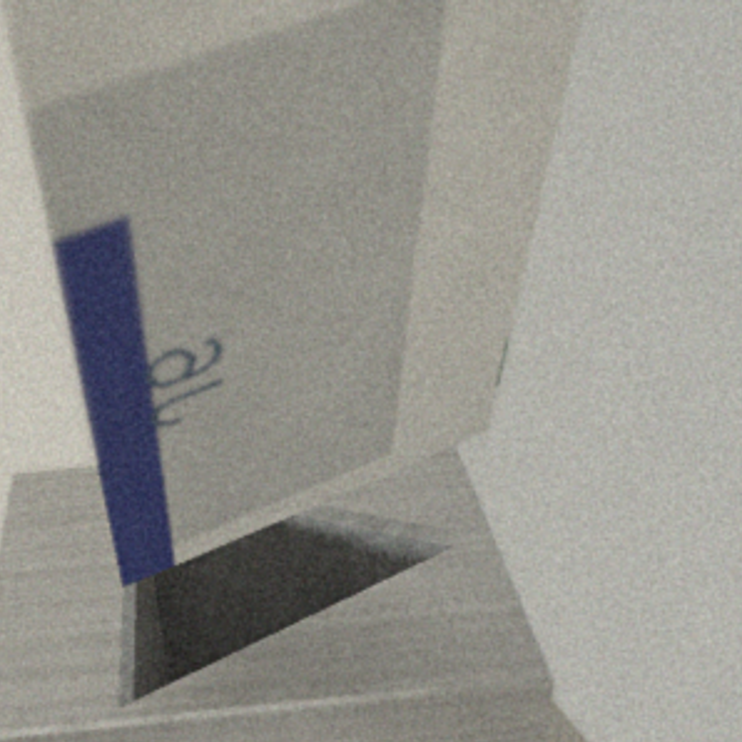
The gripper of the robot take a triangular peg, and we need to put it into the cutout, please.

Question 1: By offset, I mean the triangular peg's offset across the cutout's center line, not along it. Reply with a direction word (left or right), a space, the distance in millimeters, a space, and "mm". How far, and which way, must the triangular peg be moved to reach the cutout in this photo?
left 2.5 mm
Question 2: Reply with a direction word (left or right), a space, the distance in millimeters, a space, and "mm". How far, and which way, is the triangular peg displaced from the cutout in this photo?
right 2.5 mm
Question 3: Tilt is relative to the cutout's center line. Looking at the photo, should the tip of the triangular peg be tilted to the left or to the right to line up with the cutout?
To the right.
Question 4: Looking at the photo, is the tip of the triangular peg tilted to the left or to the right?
To the left.
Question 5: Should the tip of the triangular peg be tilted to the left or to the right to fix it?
The tip should be tilted to the right.
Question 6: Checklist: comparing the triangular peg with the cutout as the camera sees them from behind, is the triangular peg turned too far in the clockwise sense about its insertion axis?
Yes
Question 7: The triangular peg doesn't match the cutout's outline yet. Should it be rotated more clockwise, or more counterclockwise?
It should be rotated more counterclockwise.
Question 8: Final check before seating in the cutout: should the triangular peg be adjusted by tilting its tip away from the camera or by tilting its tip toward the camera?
It should be adjusted by tilting its tip 20.3° toward the camera.
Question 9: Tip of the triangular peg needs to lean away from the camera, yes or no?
No
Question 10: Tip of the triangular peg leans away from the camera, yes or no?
Yes
